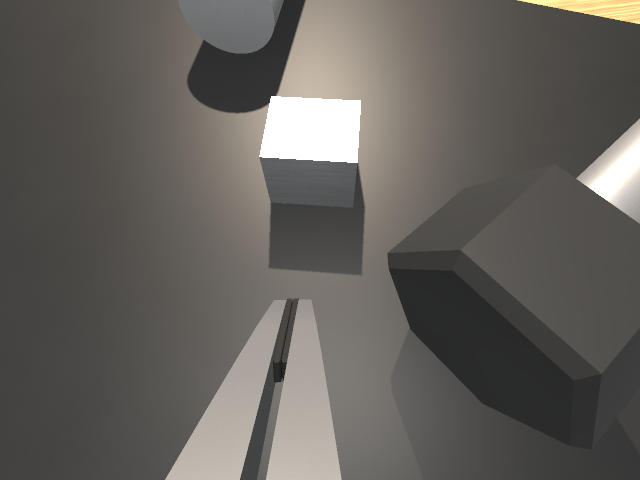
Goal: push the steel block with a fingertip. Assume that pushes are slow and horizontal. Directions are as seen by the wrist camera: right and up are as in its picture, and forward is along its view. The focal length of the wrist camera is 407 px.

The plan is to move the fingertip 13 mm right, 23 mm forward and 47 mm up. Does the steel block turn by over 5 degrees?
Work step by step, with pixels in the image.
The push goes from (293, 306) to (334, 159).
In the image, it goes mostly up.
The center of mass is at (313, 154). Projected to the push's height, it's at (313, 146).
The push's line passes right of the center of mass.
Pushing up, right of the center of mass, turns it counterclockwise.
Answer: Yes
